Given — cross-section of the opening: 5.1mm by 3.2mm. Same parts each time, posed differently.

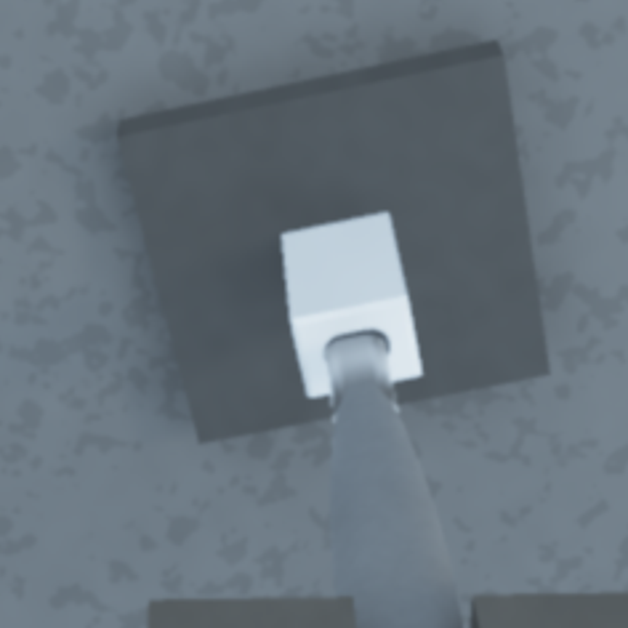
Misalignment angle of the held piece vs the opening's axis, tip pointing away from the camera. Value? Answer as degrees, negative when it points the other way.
0.1
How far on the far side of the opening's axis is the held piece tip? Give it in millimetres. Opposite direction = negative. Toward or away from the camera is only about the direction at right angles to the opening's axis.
0
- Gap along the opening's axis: 0 mm

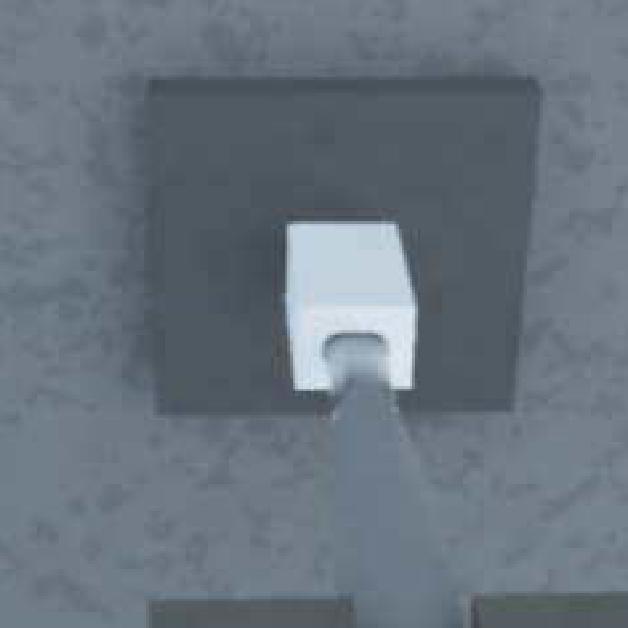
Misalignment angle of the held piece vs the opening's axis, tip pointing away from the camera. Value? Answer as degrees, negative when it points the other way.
0.0
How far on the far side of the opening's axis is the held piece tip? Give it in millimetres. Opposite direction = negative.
0
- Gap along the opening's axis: 0 mm

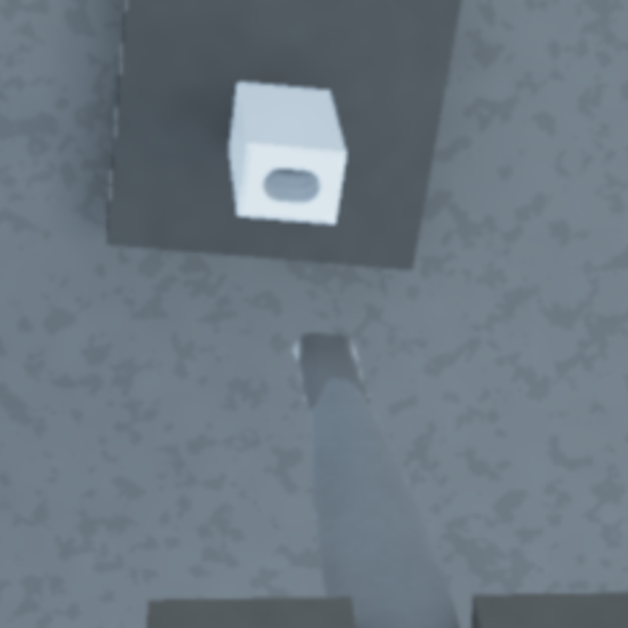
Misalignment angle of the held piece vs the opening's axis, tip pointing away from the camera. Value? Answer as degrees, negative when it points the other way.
-0.6
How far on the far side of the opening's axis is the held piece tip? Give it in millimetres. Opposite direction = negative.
0
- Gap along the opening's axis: 30 mm

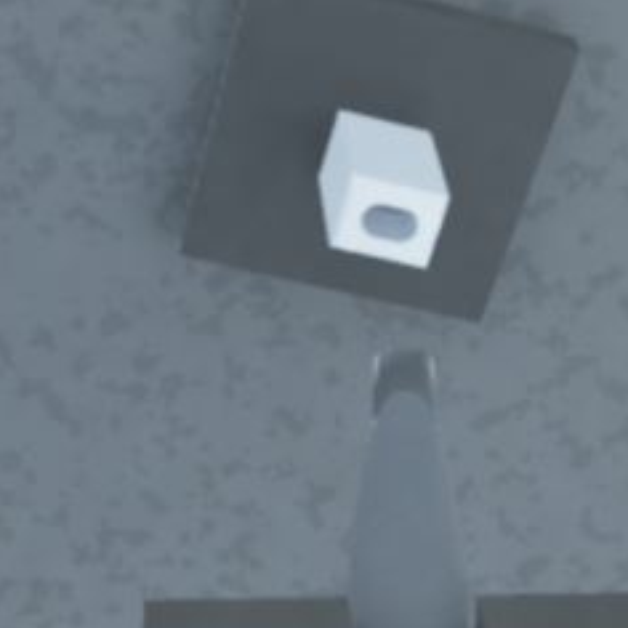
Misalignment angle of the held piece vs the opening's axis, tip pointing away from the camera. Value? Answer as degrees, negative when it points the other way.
2.7
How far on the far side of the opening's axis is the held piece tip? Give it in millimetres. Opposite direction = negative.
0
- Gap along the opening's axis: 25 mm
